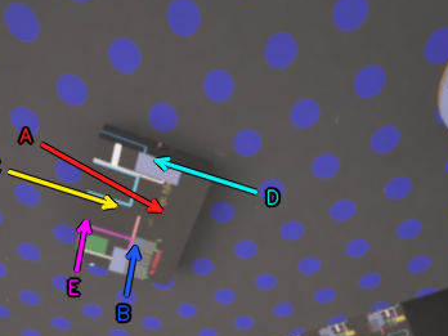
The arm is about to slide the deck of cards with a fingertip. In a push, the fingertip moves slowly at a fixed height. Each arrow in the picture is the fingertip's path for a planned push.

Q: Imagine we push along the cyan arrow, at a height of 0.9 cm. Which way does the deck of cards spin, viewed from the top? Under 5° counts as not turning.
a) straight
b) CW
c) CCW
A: c

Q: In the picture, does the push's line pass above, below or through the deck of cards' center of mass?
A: Above it

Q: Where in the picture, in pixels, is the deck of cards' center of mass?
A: (140, 214)

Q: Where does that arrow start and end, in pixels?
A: From (255, 191) to (157, 160)
